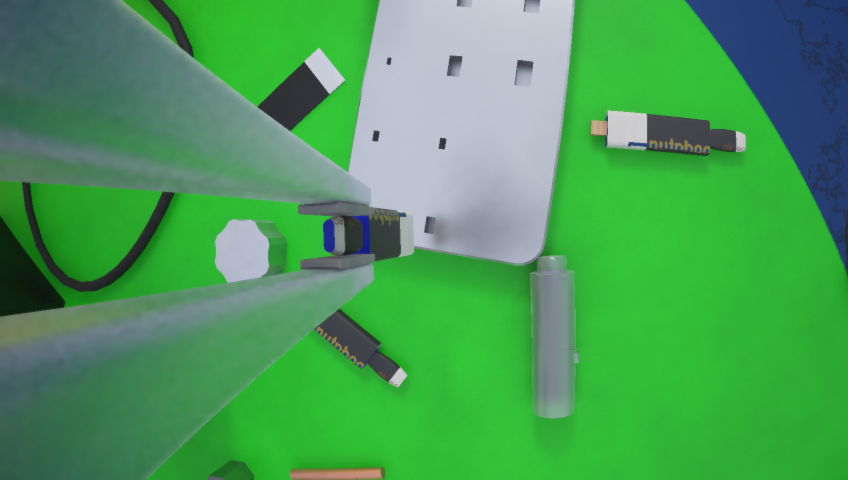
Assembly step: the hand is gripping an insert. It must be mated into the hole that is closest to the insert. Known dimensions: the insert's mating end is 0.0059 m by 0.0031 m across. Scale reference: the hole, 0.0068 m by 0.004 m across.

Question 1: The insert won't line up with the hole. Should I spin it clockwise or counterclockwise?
Spin it 11° clockwise.
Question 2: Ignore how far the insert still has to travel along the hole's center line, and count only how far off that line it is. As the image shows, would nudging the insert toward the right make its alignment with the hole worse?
No
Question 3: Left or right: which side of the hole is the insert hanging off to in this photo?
left
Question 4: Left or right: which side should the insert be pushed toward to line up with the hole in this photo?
right
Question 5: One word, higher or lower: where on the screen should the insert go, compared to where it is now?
higher
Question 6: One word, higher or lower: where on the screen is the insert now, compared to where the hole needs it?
lower
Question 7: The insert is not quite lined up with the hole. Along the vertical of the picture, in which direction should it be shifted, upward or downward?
Upward
